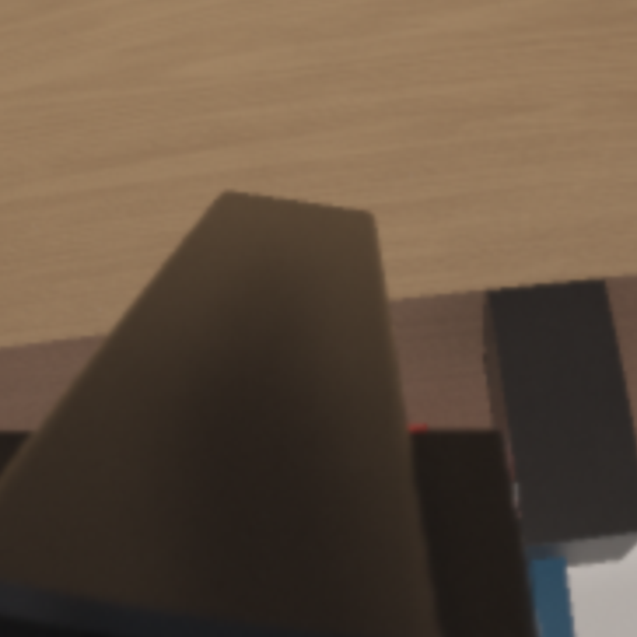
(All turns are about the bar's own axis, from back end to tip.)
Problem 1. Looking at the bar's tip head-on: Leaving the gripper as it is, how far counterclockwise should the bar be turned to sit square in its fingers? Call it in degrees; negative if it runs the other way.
-10
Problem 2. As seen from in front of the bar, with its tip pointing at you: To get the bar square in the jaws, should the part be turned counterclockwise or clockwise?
Clockwise
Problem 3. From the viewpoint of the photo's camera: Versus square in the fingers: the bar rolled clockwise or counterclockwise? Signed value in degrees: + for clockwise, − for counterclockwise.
10
